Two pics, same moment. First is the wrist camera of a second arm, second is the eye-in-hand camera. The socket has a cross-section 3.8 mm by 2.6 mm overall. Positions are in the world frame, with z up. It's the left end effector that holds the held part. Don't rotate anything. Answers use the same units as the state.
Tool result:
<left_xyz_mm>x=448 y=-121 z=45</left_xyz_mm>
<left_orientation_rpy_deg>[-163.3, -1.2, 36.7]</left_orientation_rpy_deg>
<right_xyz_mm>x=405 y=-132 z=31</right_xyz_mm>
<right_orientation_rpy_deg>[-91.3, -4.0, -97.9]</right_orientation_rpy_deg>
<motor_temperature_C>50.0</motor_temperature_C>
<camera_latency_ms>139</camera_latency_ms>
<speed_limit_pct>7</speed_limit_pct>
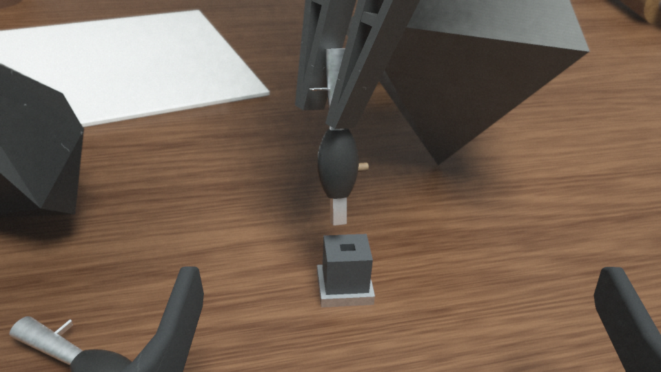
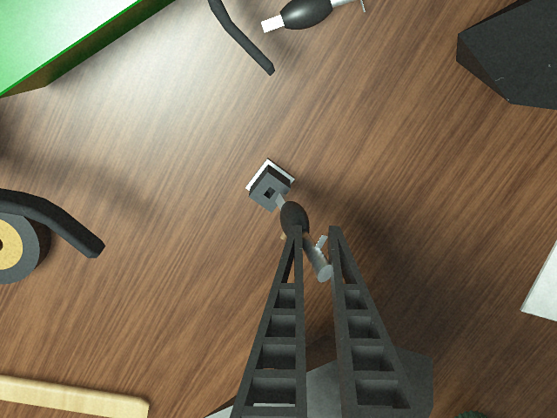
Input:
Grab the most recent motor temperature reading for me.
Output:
50.0 C
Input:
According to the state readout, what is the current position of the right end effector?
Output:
x=405 y=-132 z=31
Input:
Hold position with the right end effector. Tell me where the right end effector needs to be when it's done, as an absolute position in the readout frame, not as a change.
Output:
x=405 y=-132 z=31
